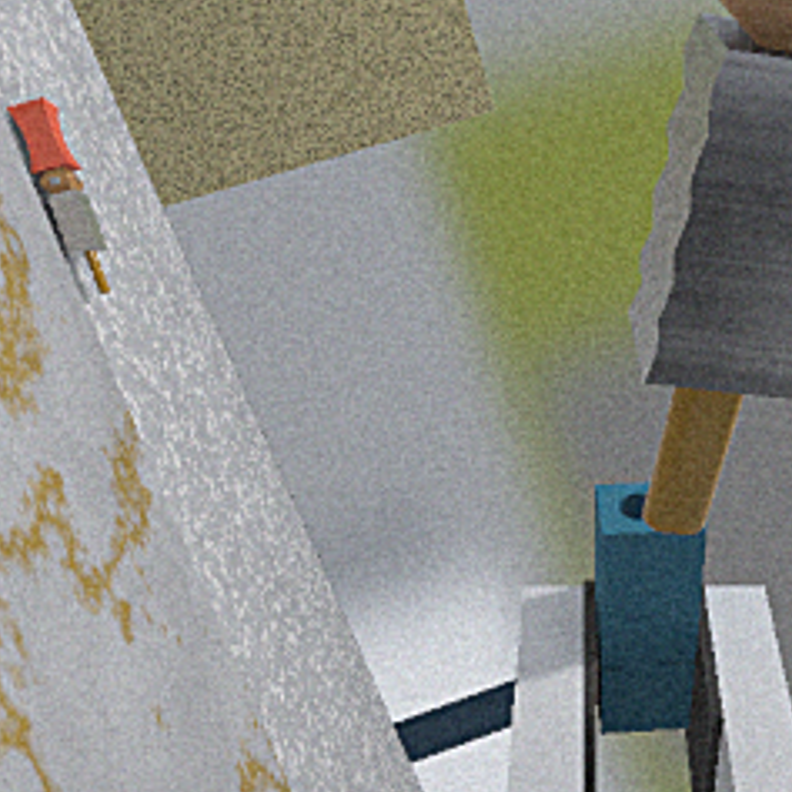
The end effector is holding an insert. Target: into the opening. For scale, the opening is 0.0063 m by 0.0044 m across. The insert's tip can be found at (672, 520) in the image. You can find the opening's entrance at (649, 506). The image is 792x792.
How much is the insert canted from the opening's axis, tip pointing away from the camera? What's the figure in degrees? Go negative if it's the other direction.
1
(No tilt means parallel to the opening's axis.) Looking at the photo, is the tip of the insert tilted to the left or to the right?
To the left.
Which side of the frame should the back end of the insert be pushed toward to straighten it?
Left
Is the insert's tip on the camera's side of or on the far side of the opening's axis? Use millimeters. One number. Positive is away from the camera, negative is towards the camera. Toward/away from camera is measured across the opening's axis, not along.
-9.5
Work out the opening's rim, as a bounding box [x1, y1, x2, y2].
[617, 492, 681, 520]
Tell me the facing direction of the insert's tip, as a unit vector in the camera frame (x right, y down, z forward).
[-0.16, 0.80, 0.58]
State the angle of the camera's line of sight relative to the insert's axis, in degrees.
52°
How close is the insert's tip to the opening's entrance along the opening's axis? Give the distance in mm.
5.7 mm
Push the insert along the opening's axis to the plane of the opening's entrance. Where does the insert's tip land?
(669, 570)
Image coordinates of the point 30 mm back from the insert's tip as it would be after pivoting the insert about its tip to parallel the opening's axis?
(694, 177)
